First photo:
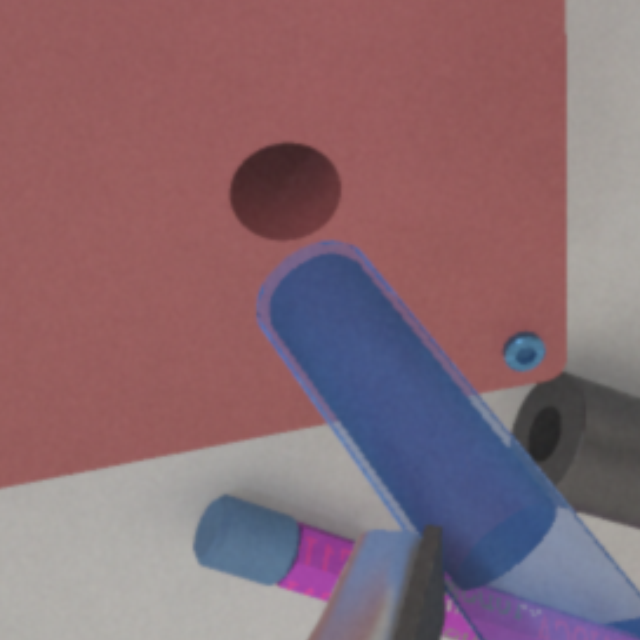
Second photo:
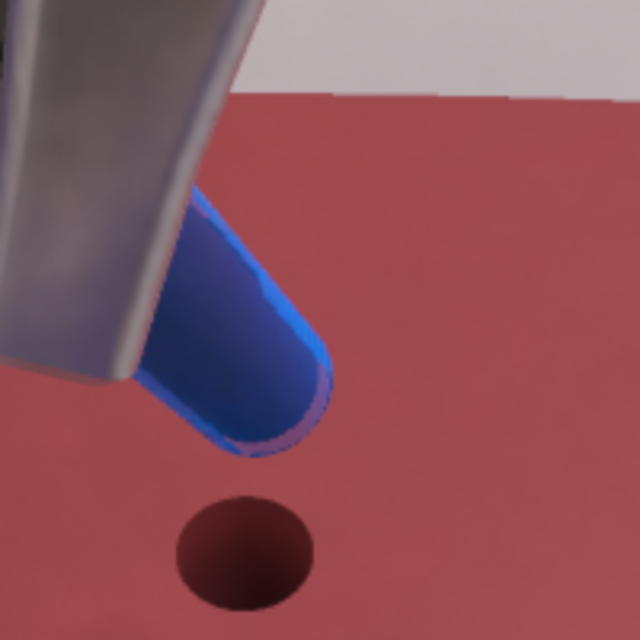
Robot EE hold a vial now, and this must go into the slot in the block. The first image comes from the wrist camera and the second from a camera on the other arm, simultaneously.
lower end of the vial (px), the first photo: (307, 284)
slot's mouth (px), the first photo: (286, 192)
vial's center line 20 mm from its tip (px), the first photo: (436, 454)
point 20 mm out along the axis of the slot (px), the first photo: (310, 298)
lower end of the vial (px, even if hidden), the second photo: (264, 388)
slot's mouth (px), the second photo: (244, 552)
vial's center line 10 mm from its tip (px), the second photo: (217, 341)
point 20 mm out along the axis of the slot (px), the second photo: (236, 395)
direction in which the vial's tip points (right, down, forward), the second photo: [0.24, 0.29, 0.93]
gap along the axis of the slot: 20.7 mm
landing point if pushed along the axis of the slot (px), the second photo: (269, 551)
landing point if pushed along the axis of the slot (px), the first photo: (282, 175)
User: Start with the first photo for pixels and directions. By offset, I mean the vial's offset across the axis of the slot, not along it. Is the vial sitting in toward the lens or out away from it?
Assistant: in
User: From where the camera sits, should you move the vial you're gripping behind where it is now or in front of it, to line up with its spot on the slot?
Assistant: Behind
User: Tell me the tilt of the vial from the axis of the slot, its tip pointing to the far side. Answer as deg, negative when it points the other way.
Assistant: -19
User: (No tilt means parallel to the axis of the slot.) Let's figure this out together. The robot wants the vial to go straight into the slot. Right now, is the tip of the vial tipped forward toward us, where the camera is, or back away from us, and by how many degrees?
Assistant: Forward toward us, 19 degrees.
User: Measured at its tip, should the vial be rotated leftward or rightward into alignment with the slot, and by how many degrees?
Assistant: Rightward, 19°
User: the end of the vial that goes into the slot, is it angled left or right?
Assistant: left
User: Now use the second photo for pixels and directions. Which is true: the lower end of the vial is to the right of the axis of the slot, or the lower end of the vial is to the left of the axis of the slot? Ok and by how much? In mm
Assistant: 2.0 mm right
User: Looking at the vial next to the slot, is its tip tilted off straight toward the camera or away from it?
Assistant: Its tip is tilted off away from the camera.
